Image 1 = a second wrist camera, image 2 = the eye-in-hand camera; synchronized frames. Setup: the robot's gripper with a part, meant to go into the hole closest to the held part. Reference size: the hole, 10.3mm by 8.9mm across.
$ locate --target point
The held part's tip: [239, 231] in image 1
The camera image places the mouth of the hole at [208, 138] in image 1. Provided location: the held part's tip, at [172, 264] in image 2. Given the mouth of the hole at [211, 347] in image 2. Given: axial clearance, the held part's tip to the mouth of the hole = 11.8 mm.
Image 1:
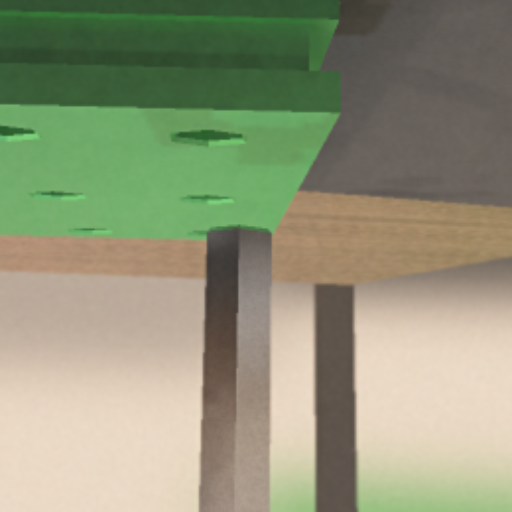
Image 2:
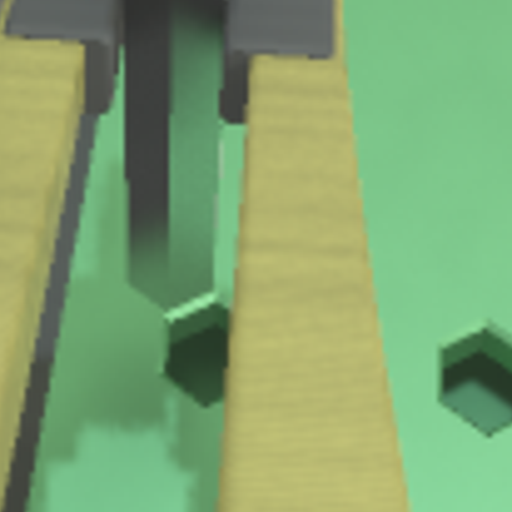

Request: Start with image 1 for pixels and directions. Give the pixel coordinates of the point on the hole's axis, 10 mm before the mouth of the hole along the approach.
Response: [206, 214]

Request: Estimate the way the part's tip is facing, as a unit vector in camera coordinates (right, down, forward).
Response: [0.03, -0.92, 0.39]

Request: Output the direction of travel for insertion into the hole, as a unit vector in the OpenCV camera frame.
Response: [0.02, -0.95, 0.32]

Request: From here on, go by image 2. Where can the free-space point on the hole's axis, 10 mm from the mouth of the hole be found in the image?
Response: [213, 293]

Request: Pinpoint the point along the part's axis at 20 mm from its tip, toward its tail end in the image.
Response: [174, 157]

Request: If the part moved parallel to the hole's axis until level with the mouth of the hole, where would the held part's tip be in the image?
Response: [170, 329]

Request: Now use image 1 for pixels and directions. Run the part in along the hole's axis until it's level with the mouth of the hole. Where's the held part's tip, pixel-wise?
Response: [240, 141]

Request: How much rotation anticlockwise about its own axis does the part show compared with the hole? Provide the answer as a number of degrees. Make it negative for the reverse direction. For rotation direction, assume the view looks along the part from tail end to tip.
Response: 2

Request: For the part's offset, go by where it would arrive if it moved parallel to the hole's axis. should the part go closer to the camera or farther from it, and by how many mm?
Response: closer to the camera, 1.5 mm

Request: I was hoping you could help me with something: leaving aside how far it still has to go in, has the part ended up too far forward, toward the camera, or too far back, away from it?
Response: back

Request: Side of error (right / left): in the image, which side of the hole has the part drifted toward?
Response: Right

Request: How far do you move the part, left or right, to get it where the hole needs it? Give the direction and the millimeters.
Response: 4.3 mm left

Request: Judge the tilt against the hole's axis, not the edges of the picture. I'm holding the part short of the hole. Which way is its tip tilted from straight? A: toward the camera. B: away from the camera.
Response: B

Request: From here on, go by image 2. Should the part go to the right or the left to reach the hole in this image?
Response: The right

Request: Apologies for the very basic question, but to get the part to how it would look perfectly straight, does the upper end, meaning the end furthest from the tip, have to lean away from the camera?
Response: Yes
